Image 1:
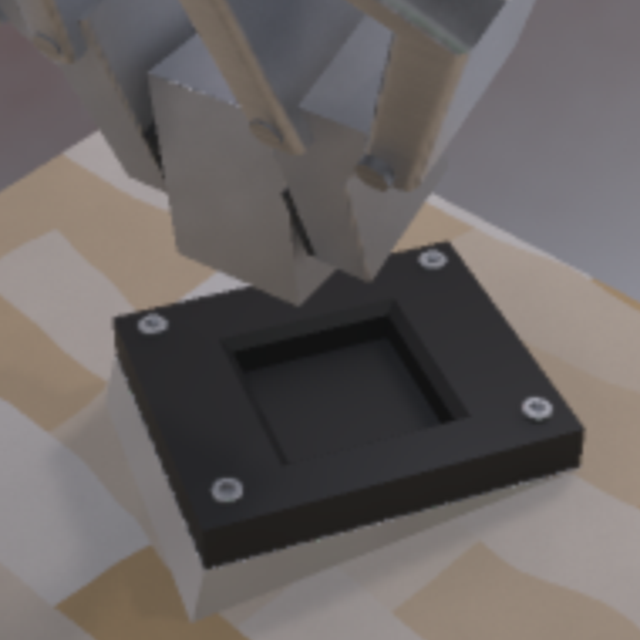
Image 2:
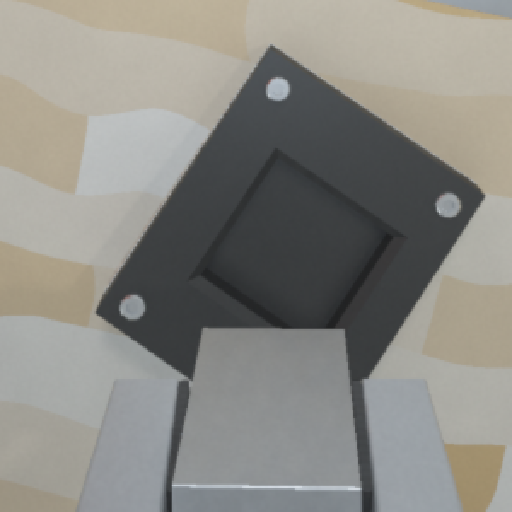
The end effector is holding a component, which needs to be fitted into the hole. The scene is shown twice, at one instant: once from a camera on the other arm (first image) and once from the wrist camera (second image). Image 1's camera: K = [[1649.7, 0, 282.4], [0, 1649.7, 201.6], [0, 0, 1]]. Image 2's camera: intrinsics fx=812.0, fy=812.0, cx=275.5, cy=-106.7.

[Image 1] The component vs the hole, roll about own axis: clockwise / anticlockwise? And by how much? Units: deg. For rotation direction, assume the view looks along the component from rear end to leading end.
anticlockwise, 34 degrees
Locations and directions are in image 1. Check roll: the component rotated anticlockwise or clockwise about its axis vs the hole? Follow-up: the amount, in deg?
anticlockwise, 34 degrees
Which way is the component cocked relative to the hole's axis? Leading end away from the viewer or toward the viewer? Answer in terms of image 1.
away
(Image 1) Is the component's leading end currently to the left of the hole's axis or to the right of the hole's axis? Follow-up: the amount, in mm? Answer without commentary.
left, 8.9 mm
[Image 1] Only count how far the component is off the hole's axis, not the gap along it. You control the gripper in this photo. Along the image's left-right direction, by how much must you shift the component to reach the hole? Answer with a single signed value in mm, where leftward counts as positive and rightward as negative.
-8.9 mm
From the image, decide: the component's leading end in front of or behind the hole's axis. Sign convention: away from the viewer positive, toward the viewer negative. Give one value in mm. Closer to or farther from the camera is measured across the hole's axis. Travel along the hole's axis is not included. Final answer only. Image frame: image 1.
-4.6
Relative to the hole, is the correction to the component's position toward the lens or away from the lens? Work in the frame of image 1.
Away from the lens
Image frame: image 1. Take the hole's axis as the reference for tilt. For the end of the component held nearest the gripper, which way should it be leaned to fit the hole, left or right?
right
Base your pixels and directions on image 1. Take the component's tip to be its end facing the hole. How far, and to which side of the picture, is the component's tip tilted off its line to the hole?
4° to the right
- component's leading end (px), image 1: [282, 236]
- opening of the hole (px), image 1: [341, 376]
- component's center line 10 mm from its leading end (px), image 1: [276, 183]
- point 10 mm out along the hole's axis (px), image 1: [341, 328]
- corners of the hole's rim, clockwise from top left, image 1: [232, 343], [388, 306], [455, 412], [288, 455]
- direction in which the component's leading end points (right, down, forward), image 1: [0.09, 0.77, 0.63]
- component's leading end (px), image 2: [273, 397]
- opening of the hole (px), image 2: [297, 259]
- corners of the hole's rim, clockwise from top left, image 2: [278, 160], [394, 240], [316, 360], [199, 279]
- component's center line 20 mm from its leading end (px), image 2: [269, 497]
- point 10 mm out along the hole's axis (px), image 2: [298, 281]
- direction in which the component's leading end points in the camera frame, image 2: [0.02, -0.04, 1.00]
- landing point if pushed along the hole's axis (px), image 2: [274, 306]
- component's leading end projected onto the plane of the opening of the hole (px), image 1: [284, 396]
